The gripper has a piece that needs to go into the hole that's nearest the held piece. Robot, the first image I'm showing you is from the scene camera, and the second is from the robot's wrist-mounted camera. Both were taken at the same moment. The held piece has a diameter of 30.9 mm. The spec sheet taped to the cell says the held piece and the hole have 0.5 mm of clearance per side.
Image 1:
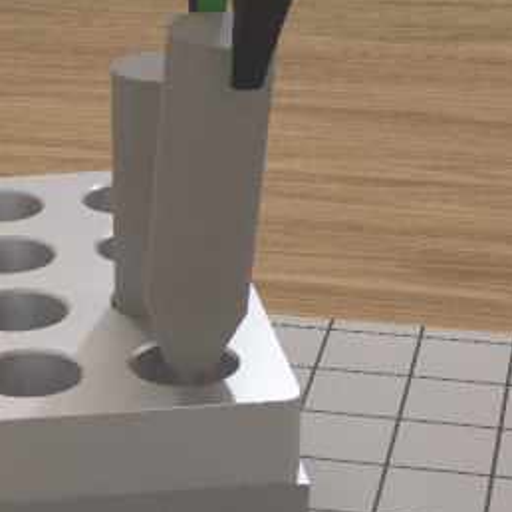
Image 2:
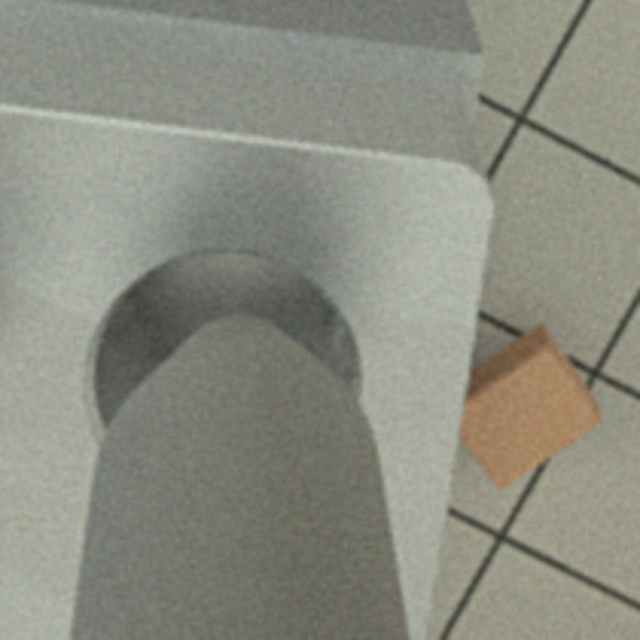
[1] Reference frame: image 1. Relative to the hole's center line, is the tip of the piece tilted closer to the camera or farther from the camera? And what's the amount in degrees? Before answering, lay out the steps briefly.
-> If it were straight, the piece would be seen about 64° from end-on
It's seen about 63° from end-on
Its back end leans 64 - 63 = 1° closer to the camera, so its tip points farther from the camera
So: farther, 1 degree
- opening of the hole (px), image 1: (183, 361)
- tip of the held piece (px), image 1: (190, 361)
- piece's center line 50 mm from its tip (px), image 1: (205, 207)
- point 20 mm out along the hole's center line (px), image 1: (183, 300)
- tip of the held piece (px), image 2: (236, 376)
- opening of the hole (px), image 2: (222, 383)
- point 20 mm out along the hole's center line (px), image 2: (211, 518)
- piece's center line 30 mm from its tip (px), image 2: (238, 571)
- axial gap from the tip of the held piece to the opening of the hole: 0.8 mm
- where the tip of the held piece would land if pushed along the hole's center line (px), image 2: (237, 372)
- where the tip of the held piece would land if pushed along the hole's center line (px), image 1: (190, 363)
